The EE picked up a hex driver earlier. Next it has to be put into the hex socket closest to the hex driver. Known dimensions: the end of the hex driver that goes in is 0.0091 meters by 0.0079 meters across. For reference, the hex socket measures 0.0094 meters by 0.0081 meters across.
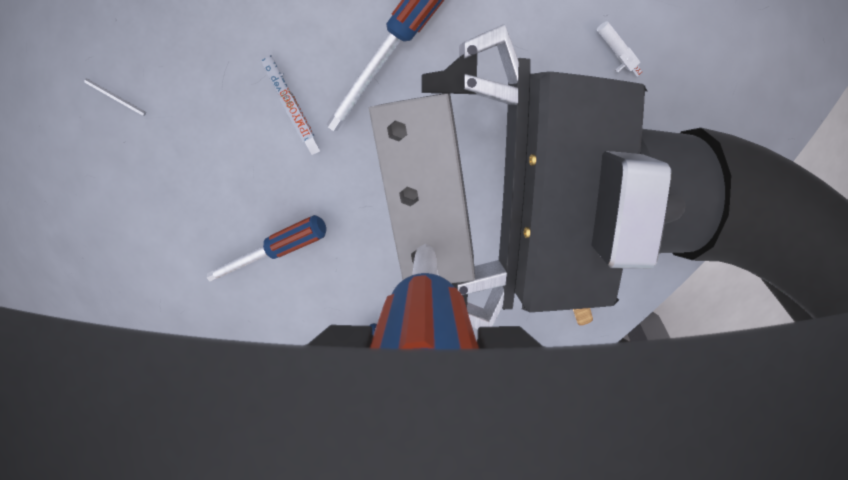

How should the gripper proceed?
Tilt the hex driver's tail end 13° further from the camera, pivoting on its tip. Roll it 9° anticlockwise, as seen from its tail end. Shift the hex driver 2.0 mm to the left and 4.3 mm further from the camera. Then slide it straight in.
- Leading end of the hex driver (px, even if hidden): (425, 253)
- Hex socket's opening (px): (420, 257)
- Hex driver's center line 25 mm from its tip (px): (425, 264)
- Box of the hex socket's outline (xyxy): [410, 248, 429, 266]
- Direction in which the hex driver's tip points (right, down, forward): [0.01, -0.15, 0.99]
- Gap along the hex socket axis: 3.6 mm
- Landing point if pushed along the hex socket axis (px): (426, 250)
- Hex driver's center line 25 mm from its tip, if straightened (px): (420, 277)
